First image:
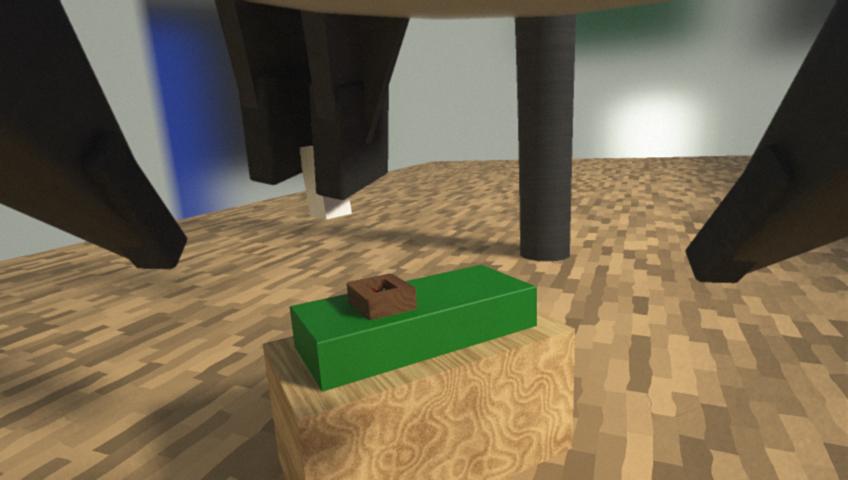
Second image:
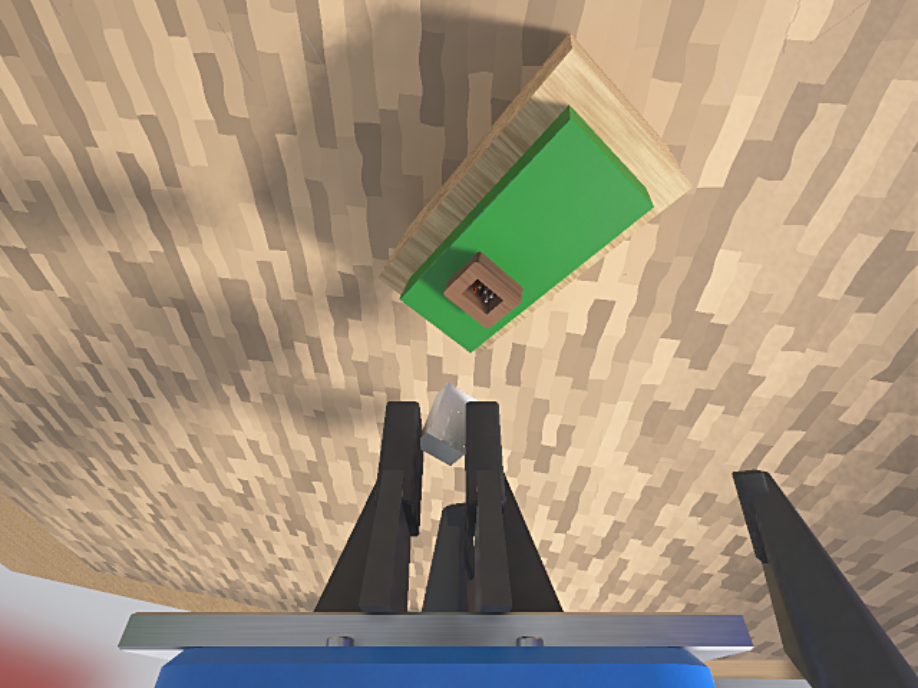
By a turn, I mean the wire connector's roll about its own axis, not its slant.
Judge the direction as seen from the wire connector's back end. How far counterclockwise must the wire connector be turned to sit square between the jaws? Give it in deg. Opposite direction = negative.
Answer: 30
